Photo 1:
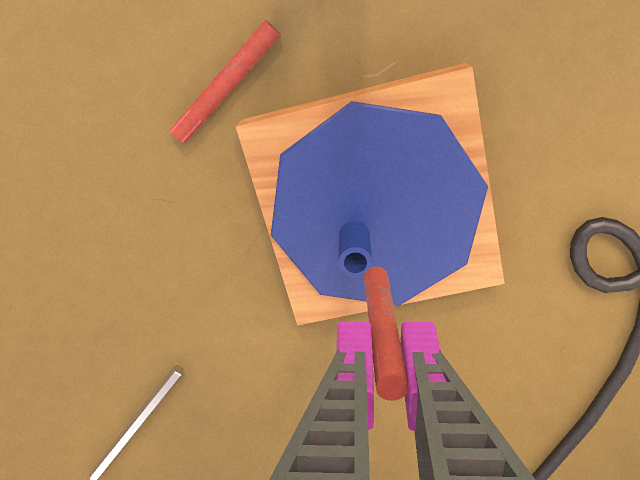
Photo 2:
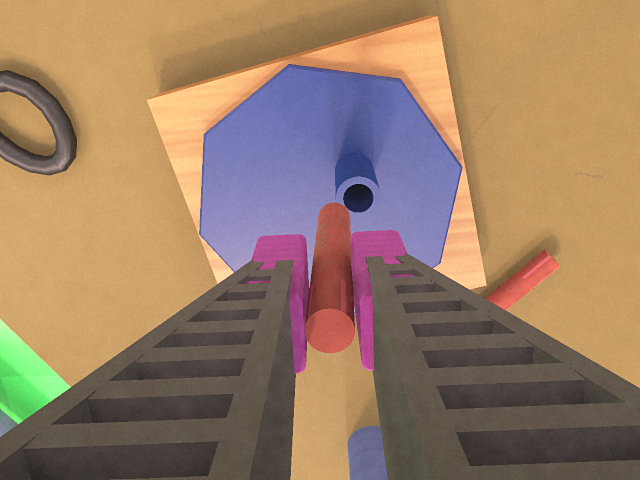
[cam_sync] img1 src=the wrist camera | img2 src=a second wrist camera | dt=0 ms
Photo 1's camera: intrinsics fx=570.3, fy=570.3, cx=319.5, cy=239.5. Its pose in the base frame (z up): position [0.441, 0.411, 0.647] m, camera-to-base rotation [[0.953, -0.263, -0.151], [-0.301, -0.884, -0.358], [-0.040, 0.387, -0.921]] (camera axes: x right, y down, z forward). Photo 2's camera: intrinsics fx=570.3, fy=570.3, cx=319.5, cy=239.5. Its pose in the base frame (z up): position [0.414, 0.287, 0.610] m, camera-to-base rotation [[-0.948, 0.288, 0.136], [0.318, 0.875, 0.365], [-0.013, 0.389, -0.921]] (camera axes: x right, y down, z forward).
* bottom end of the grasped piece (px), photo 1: (375, 277)
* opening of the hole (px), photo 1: (355, 262)
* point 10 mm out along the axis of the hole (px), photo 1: (355, 276)
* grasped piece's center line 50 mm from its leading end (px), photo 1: (390, 379)
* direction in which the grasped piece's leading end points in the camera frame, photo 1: [0.02, -0.42, 0.91]
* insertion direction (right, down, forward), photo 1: [0.04, -0.39, 0.92]
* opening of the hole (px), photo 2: (358, 198)
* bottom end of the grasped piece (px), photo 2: (334, 217)
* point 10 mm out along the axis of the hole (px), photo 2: (360, 212)
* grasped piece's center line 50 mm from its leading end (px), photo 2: (330, 321)
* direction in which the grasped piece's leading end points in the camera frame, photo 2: [0.04, -0.35, 0.94]
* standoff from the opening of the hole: 12 mm
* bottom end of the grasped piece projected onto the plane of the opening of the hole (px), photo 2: (333, 201)
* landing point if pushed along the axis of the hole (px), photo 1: (374, 261)
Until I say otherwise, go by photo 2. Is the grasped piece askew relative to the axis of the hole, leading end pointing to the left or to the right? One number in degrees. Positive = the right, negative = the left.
1
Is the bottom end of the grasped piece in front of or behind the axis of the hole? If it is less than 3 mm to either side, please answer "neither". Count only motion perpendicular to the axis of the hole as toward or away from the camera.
neither
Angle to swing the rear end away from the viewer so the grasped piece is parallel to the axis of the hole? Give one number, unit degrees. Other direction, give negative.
2
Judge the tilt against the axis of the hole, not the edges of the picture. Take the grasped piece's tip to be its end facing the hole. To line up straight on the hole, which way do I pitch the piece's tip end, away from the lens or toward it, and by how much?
Toward the lens, 2°
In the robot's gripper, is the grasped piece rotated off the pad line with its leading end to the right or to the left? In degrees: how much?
right, 2°
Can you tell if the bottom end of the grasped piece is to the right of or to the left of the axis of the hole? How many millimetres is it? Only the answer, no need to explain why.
left, 6 mm
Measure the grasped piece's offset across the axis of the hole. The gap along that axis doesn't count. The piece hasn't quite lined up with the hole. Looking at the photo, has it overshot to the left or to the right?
It has overshot to the left.
